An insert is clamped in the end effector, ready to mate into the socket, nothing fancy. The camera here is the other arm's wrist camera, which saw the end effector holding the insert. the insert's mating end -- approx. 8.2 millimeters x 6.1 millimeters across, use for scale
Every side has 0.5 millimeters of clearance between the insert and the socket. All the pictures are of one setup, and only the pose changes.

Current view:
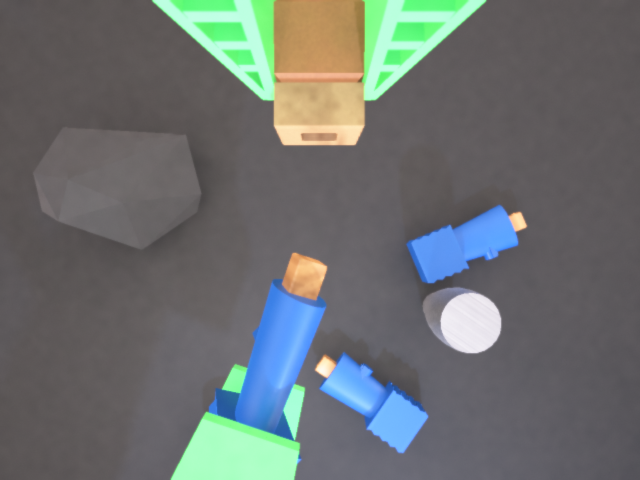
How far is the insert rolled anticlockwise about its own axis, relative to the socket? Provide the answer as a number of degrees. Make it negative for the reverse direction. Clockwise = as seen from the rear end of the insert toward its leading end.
-16
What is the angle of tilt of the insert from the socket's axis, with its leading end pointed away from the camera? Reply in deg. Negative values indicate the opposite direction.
0
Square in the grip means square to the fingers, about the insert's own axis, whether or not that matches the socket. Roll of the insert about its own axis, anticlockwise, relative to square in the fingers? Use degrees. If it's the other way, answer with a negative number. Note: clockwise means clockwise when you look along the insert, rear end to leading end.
-16
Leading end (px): (309, 259)

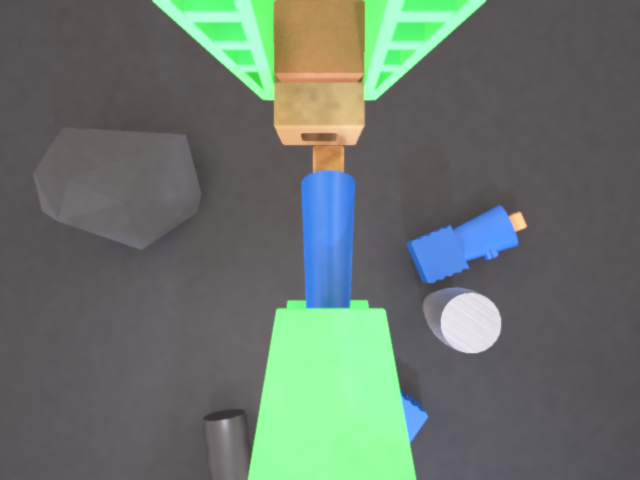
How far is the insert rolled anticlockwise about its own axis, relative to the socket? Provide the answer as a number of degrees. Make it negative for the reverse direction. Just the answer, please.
0
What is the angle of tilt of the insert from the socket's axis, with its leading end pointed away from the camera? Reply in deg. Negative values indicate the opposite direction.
+10
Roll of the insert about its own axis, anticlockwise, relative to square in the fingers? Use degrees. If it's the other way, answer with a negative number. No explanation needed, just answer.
0
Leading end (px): (328, 151)

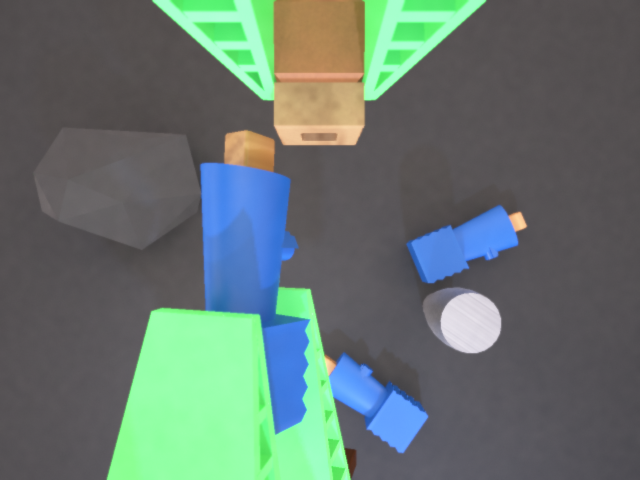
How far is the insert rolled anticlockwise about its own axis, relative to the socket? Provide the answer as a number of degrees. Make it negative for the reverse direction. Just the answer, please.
+34
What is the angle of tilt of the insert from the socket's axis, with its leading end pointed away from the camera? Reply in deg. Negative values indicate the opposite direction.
+3
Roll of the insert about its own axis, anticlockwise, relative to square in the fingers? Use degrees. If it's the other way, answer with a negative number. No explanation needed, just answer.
+19
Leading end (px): (250, 136)

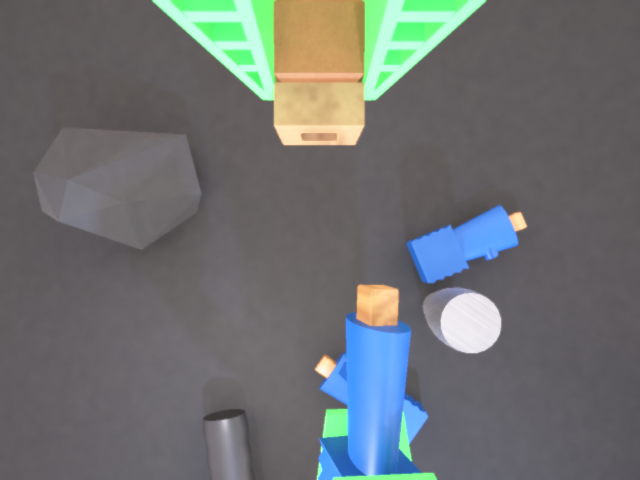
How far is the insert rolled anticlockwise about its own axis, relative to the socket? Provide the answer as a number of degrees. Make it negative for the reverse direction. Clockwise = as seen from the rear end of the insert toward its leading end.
-15
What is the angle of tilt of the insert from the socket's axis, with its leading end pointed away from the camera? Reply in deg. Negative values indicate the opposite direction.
+3
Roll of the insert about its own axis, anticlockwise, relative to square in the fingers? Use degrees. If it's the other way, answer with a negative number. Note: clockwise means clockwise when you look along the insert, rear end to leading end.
-14
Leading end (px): (377, 286)

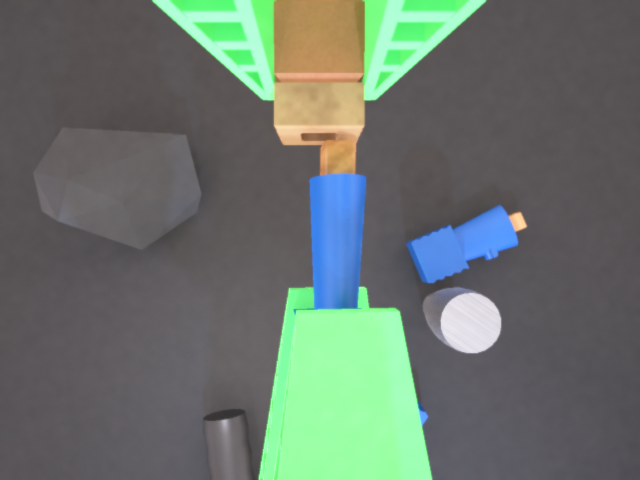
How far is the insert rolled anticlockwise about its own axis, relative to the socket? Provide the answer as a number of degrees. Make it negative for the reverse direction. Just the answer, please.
-7
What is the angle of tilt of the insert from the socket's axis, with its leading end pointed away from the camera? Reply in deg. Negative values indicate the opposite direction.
0
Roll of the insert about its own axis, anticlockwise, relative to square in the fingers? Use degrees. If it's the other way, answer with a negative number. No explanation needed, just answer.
0
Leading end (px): (337, 144)

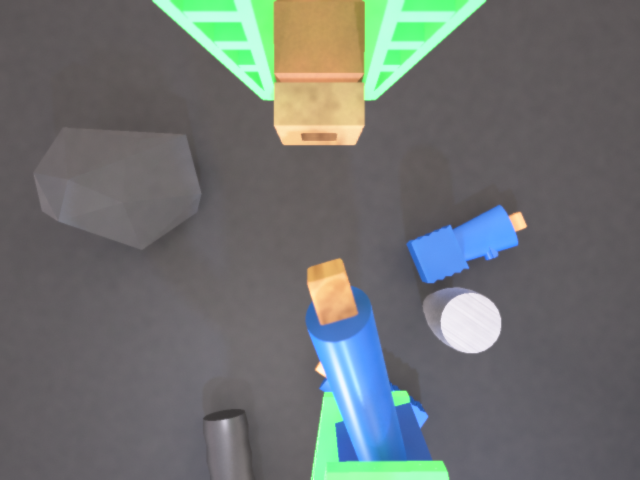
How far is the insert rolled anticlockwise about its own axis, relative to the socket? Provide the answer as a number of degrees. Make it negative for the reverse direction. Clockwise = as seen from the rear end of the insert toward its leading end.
0
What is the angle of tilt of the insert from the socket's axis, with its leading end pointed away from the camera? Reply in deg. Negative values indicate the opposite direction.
-12
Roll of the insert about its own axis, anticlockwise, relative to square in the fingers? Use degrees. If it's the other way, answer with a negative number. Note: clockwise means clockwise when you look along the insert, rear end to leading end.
+2
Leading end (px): (325, 269)

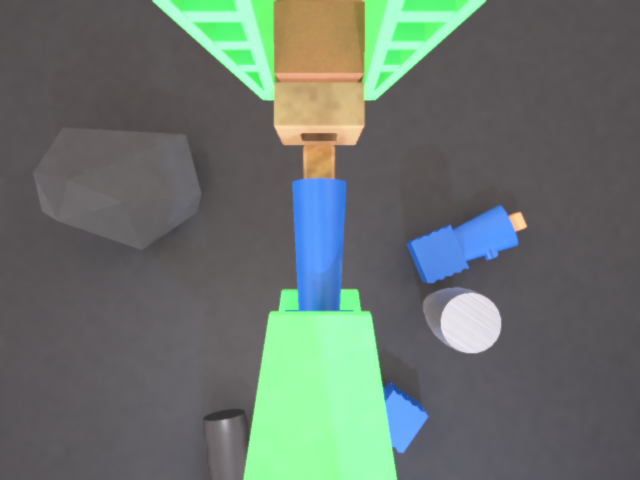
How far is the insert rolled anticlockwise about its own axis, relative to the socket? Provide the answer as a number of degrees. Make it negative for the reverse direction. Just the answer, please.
0
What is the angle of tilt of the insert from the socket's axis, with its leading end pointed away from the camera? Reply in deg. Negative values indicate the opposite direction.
0
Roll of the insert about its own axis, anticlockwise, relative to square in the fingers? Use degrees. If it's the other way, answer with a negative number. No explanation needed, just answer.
0
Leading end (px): (319, 148)

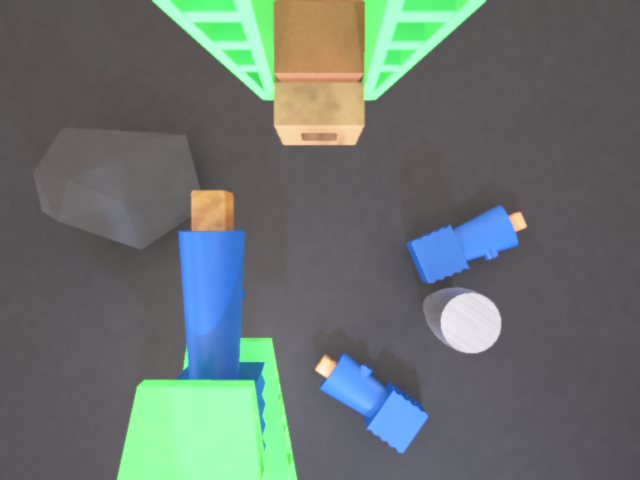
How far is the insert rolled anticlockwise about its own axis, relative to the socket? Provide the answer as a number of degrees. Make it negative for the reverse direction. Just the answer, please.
0
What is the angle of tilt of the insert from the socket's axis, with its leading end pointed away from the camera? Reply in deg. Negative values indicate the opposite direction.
0
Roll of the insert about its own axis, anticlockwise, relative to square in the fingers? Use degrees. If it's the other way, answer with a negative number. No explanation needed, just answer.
0
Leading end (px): (213, 192)
